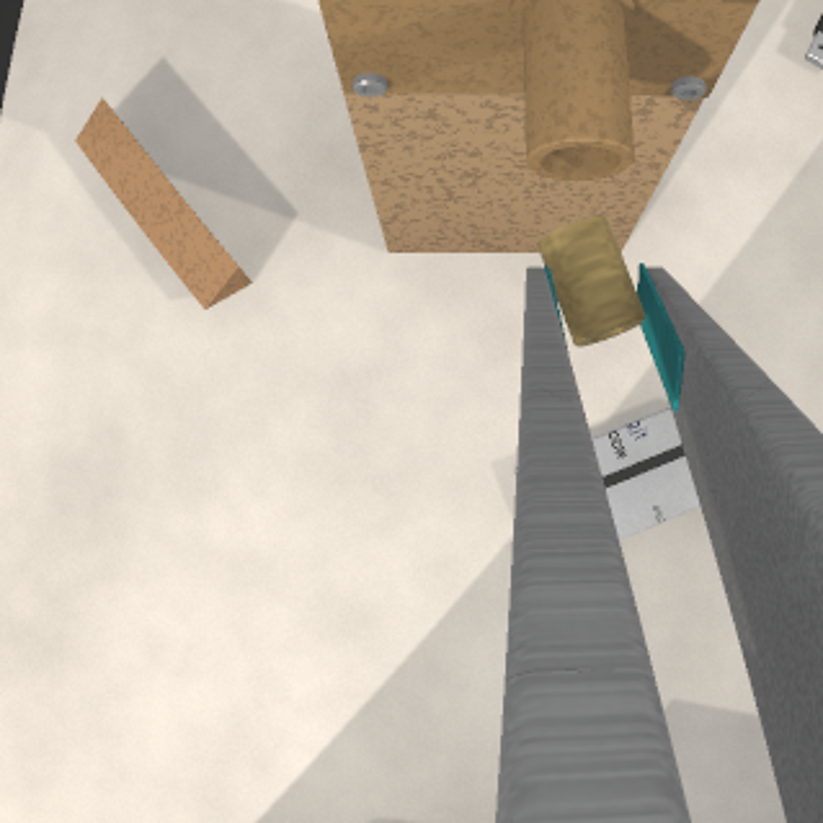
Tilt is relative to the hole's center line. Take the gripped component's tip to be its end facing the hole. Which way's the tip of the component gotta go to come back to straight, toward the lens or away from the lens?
Away
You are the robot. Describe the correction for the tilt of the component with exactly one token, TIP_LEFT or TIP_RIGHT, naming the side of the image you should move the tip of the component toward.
TIP_RIGHT
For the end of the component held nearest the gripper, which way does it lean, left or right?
right
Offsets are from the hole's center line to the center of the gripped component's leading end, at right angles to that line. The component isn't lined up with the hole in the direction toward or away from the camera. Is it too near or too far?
Too far
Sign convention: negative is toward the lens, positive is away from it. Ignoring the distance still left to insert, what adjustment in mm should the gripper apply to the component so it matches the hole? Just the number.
-3.9
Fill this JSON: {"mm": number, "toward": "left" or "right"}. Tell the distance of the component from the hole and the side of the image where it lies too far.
{"mm": 1.7, "toward": "left"}
